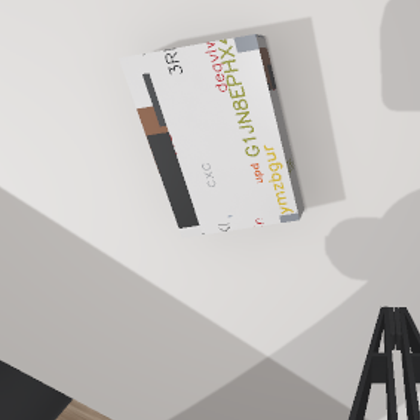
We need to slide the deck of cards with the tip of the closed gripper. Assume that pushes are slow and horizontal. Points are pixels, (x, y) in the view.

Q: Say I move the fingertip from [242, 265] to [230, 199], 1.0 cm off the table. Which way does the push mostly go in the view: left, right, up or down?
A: up

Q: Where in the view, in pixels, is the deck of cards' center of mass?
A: [221, 141]

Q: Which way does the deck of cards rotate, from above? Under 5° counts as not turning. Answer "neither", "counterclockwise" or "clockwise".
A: neither
